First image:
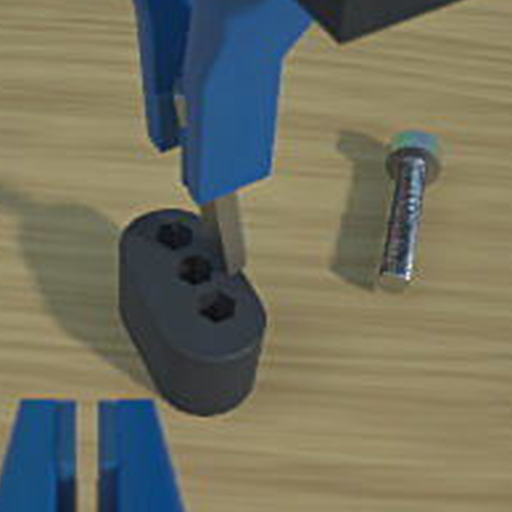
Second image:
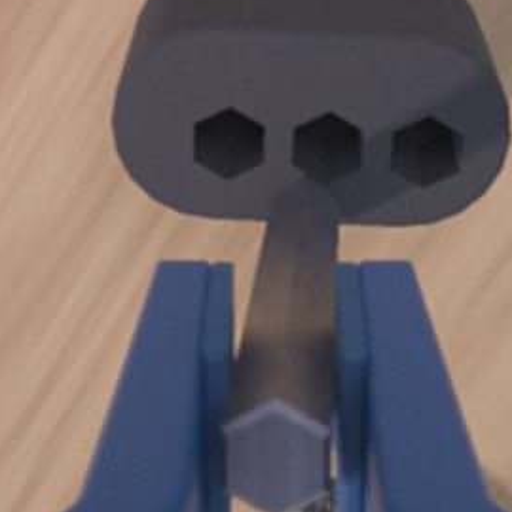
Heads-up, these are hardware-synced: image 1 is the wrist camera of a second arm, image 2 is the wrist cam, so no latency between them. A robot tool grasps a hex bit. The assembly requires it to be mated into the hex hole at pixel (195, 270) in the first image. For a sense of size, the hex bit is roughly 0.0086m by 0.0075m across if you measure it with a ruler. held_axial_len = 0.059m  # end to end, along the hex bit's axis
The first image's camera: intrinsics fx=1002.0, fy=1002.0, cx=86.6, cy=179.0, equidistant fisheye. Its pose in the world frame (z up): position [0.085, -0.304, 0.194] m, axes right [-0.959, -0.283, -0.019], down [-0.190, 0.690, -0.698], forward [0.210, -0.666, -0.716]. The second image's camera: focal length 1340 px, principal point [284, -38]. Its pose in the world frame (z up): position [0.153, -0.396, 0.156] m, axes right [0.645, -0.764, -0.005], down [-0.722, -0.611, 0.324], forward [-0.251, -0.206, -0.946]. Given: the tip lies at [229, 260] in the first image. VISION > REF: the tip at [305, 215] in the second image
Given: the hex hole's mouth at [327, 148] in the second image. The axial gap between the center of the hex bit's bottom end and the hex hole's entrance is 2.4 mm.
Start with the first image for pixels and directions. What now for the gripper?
Swing the hex bit's tail end 9.7° to the right and 9.8° away from the viewer, pivoting on its tip. Twist it 2.7° clockwise, as seen from its tail end. Move the hex bit 7.2 mm to the left and 1.9 mm toward the viewer. Then slide it straight in.
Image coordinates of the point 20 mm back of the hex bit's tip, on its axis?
[220, 209]
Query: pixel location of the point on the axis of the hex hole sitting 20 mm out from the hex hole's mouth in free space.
[201, 208]
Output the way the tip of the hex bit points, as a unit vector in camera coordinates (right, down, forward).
[0.21, 0.58, 0.79]
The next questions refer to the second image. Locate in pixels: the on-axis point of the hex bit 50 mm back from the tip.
[281, 408]
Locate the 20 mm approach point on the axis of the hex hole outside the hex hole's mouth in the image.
[333, 242]
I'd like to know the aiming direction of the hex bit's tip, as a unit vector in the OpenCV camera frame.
[0.05, -0.09, 0.99]
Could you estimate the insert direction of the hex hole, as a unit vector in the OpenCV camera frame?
[0.00, -0.32, 0.95]
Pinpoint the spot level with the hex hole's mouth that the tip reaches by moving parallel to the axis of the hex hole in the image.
[305, 204]
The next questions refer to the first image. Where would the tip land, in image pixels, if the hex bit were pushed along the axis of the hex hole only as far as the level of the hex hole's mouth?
[228, 267]
